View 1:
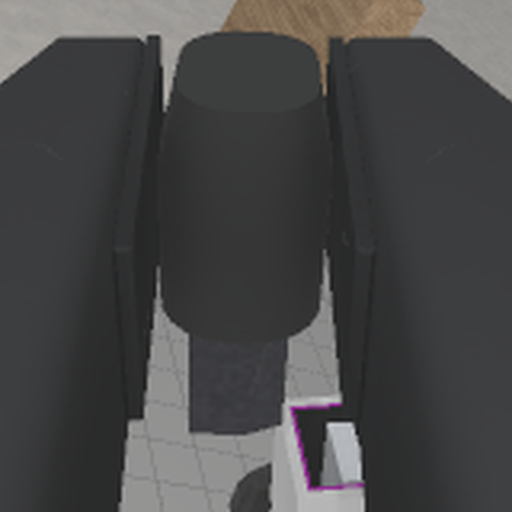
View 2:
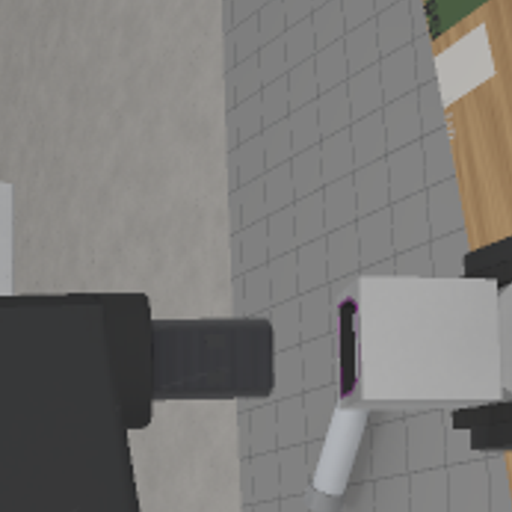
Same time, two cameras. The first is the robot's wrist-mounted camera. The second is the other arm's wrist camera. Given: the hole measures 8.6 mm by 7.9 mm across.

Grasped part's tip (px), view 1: [236, 399]
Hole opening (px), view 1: [348, 443]
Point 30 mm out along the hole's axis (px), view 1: [384, 147]
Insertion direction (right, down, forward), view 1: [-0.02, 0.83, 0.56]
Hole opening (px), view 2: [348, 345]
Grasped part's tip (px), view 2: [268, 358]
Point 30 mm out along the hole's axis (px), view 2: [24, 350]
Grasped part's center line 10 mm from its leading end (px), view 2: [169, 359]
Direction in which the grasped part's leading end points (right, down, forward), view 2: [0.98, -0.03, 0.18]
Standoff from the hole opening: 6.2 mm
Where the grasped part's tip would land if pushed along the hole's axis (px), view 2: [329, 357]
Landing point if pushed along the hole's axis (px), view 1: [234, 451]
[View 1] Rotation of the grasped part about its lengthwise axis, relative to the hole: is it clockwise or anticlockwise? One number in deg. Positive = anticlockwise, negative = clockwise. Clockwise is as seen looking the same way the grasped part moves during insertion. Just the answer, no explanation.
-8
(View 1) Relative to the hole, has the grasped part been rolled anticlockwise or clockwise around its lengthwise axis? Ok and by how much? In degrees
8 degrees clockwise
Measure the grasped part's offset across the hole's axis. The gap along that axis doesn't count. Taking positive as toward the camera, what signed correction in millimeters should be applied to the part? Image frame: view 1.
-2.1 mm
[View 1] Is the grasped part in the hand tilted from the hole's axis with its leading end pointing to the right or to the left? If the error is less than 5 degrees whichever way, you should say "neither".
neither
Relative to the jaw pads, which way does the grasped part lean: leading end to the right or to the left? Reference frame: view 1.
Left
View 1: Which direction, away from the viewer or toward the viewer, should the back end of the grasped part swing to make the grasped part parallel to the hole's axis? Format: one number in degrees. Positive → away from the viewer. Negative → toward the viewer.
0
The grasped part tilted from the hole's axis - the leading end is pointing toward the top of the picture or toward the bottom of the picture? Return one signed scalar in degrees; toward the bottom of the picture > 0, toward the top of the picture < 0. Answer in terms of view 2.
0
